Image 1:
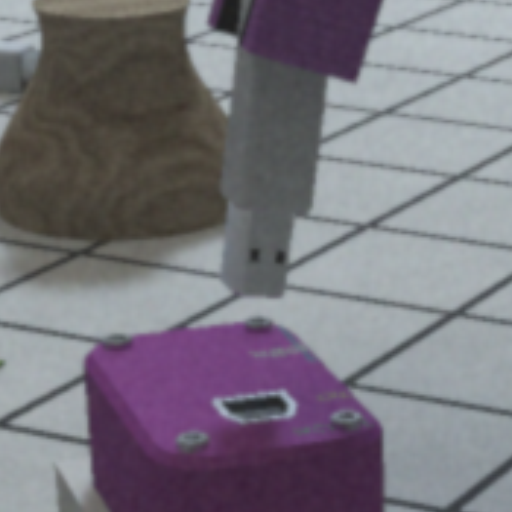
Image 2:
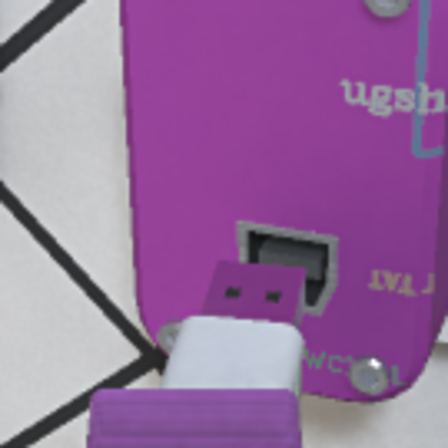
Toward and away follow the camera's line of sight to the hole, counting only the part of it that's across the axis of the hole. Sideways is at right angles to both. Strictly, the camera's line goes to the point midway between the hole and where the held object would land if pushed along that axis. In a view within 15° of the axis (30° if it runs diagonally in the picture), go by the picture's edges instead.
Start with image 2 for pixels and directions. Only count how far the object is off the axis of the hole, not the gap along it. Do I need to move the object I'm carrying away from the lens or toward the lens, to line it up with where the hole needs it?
I need to move it away from the lens.
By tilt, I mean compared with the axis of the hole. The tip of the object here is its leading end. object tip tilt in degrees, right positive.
-8
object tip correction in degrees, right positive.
8
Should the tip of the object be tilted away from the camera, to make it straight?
No
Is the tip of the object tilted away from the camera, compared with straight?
Yes
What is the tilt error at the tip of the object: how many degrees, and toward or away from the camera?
6° away from the camera
